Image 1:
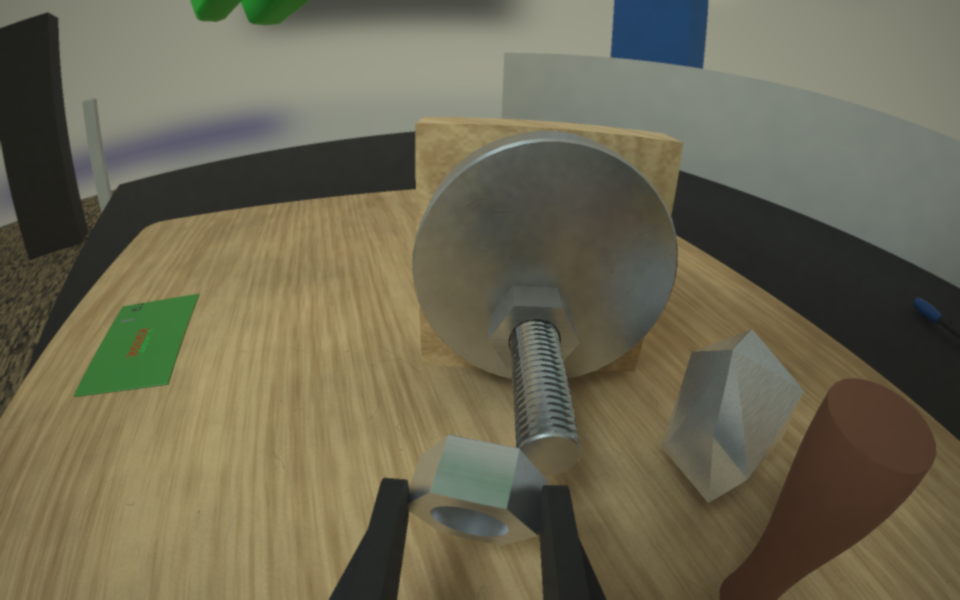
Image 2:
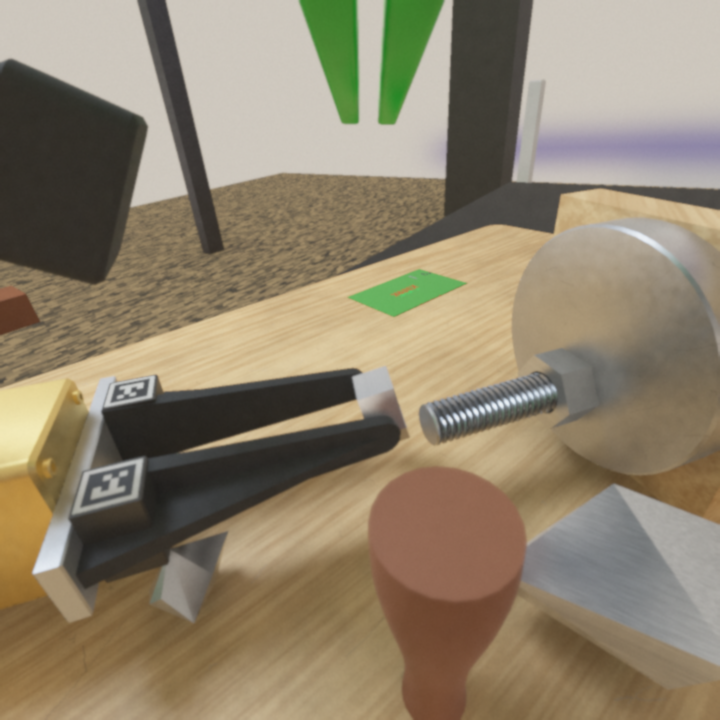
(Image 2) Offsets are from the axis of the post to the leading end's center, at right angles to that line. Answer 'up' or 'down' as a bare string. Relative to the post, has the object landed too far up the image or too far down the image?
up

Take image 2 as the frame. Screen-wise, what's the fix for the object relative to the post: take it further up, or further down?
Take it further down on the screen.

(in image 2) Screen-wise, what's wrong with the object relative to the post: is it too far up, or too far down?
It's too far up on the screen.

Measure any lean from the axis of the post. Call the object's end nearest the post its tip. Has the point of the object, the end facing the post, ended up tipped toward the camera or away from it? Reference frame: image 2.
Toward the camera

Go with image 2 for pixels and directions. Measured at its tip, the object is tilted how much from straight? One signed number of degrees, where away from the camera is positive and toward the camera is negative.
-18.0°

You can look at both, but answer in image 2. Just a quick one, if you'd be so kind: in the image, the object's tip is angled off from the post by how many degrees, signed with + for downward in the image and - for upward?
-2.9°

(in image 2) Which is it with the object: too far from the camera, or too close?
Too far from the camera, 11 mm.
